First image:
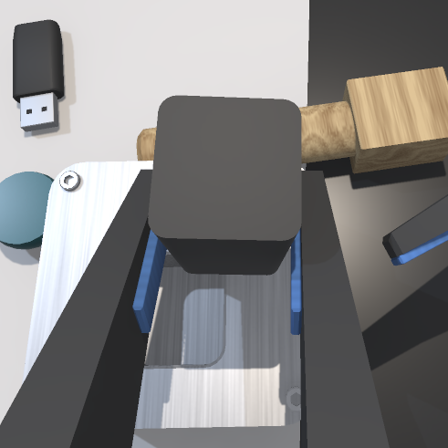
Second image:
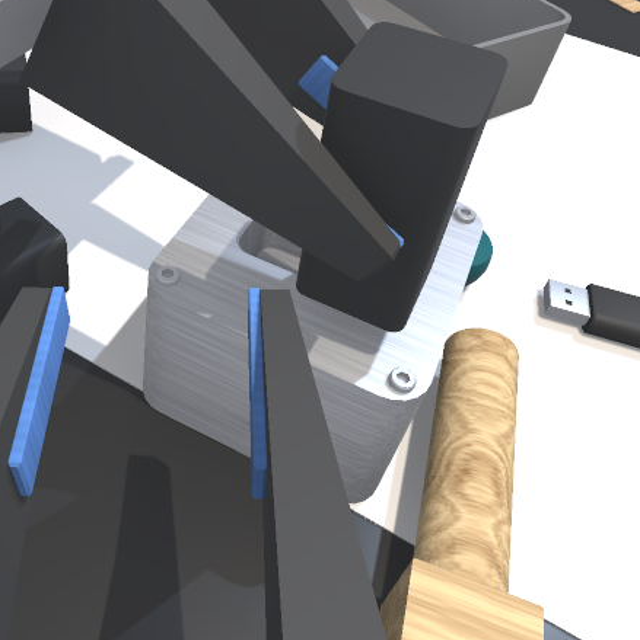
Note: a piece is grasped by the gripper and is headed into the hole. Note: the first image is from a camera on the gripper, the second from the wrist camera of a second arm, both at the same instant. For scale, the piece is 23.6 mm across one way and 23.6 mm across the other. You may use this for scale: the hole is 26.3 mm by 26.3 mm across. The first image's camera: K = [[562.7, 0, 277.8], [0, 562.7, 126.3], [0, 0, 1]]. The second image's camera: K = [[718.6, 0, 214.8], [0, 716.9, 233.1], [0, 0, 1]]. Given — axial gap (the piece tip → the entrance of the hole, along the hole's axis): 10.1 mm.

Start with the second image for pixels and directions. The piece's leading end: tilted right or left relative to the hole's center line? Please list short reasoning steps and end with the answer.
Leading end at (364, 274)
50 mm back along its center line: (420, 73)
If it were straight, that would be at (437, 65)
The difference has a component of 14.9 px left
At about 6.29 px/mm, that's 14.9 / 6.29 = 2.4 mm
Its tail end leans asin(2.4 / 50) = 3° that way, so its leading end points right
Final answer: right
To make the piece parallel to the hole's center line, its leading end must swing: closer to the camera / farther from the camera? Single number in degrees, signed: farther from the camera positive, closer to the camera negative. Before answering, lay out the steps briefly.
Leading end at (364, 274)
50 mm back along its center line: (420, 73)
If it were straight, that would be at (437, 65)
The difference has a component of 10.1 px closer to the camera
At about 2.92 px/mm, that's 10.1 / 2.92 = 3.5 mm
Its tail end leans asin(3.5 / 50) = 4° that way, so its leading end points farther from the camera
Final answer: -4
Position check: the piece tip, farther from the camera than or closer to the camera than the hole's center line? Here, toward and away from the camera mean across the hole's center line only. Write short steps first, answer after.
The second image: leading end at (364, 274), hole at (304, 233)
The first image: leading end at (232, 224), hole at (170, 307)
Let g be the gap along the axis, d the offset away from the second image's camera, and s the offset to the right in the second image
s ≈ 15.5 mm
In the second image it looks -5.4 mm out along the axis: 0.75 g + 0.66 d - 0.04 s = -5.4
In the first image it looks -4.9 mm out along the axis: 0.21 g + 0.82 d + 0.53 s = -4.9
Solving: g = 9.9 mm, d = -18.5 mm
Final answer: closer
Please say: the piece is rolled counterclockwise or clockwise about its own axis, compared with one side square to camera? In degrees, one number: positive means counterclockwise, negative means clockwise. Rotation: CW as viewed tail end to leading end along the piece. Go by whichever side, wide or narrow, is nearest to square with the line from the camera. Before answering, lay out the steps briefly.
Across its leading end, its midline runs from (313, 253) to (418, 296)
Square to the camera, that would run from (310, 259) to (420, 290)
So it's rolled about 9° clockwise
Final answer: -9
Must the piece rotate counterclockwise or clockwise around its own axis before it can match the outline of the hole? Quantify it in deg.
counterclockwise, 2°
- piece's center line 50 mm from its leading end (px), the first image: (227, 166)
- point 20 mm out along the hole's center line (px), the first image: (152, 299)
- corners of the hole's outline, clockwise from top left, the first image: (122, 255), (224, 253), (222, 364), (112, 366)
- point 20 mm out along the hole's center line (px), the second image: (320, 169)
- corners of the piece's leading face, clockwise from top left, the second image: (334, 220), (435, 259), (400, 337), (290, 290)
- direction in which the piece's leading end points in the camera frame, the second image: [-0.03, 0.69, 0.72]
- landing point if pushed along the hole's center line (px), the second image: (354, 305)
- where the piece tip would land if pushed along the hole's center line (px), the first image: (235, 233)
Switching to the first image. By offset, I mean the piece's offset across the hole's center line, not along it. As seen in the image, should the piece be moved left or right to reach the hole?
Left
